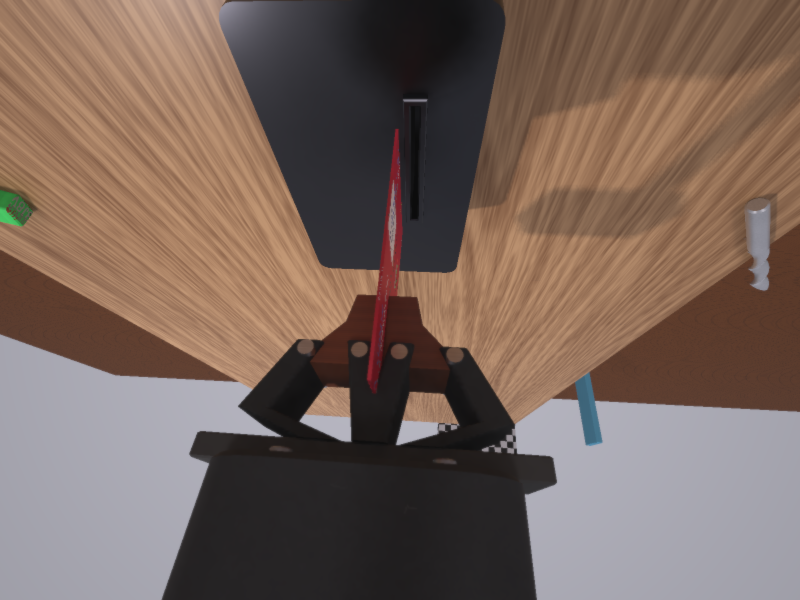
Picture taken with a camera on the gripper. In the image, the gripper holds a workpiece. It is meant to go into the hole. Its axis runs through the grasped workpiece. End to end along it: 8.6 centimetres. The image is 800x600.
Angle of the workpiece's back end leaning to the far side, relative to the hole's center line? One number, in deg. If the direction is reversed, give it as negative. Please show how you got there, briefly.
Tip at (399, 189)
30 mm back along its center line: (394, 248)
If it were straight, that would be at (394, 248)
The difference has a component of 0.0 px to the near side
At about 1.63 px/mm, that's 0.0 / 1.63 = 0.0 mm
Its back end leans asin(0.0 / 30) = 0° that way
=> 0
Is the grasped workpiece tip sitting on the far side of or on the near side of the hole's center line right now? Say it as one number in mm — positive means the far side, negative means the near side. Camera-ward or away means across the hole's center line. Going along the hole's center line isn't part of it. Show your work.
Tip at (399, 189), hole at (414, 173)
Gap along the axis ≈ 6.7 mm
Pushed straight in, it lands at (400, 177)
Its miss has a component of 4.8 px to the far side
Scale that way ≈ 1.91 px/mm
Offset = 4.8 / 1.91 = 2.5 mm
=> 2.5
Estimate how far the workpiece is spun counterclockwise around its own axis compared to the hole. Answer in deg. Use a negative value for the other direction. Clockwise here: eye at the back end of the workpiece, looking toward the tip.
0
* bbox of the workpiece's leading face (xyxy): [395, 132, 402, 229]
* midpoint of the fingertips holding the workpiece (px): (388, 312)
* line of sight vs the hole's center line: 42°
